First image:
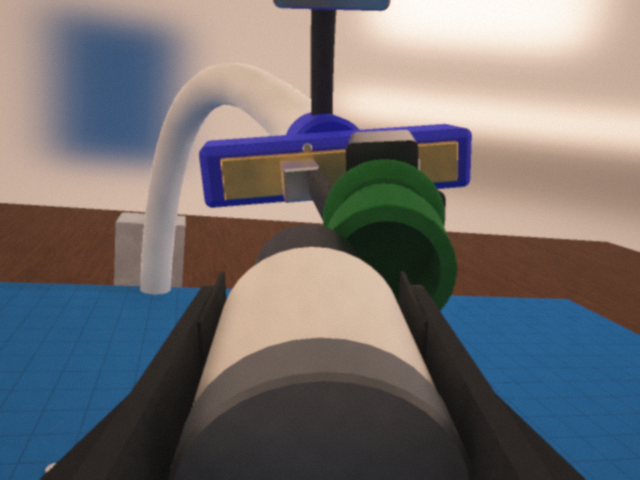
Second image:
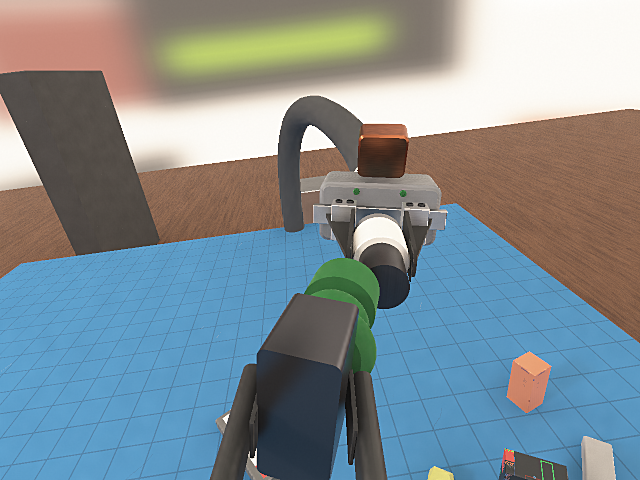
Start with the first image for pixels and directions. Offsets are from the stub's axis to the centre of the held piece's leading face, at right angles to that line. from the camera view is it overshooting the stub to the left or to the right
to the right
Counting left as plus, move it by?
17.5 mm
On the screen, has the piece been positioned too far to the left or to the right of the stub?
It has been positioned too far to the right.
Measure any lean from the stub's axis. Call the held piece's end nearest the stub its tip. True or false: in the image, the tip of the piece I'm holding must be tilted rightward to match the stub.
True
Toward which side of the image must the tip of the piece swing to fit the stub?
Right
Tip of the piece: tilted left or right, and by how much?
Left by 8°
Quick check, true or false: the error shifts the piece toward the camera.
False
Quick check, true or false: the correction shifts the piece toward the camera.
True
